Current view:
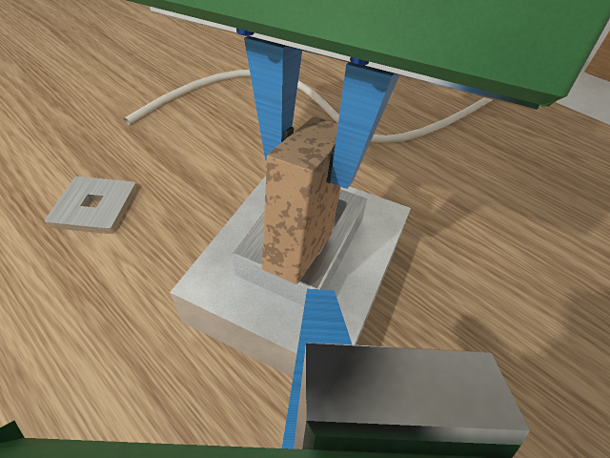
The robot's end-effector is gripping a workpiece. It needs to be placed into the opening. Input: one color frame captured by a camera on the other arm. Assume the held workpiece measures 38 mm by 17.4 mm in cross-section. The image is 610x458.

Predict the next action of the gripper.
Tilt the workpiece's top 3° to the left and 9° nearer to the camera, pivoting on its lower end. Move the workpiece 7 mm to the right and 23 mm further from the camera. Then guide it straight in.
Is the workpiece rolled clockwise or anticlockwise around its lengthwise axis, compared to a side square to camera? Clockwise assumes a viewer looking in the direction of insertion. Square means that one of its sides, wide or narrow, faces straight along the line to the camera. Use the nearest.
Clockwise
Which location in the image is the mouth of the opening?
(316, 221)
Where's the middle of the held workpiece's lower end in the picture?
(298, 250)
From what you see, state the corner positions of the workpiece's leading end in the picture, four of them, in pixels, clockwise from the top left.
(300, 221), (332, 233), (297, 285), (260, 269)
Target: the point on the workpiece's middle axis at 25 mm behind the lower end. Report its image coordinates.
(304, 206)
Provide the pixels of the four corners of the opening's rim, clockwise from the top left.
(315, 190), (348, 202), (317, 256), (281, 242)
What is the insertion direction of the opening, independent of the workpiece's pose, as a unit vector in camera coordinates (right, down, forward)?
[-0.05, 0.65, 0.76]
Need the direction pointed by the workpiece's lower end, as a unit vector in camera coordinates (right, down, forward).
[-0.10, 0.76, 0.64]
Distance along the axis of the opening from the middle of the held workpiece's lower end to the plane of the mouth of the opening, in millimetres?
5 mm
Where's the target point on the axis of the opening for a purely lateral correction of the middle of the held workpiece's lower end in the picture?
(317, 214)
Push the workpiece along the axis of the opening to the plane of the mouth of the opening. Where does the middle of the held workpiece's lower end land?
(298, 257)
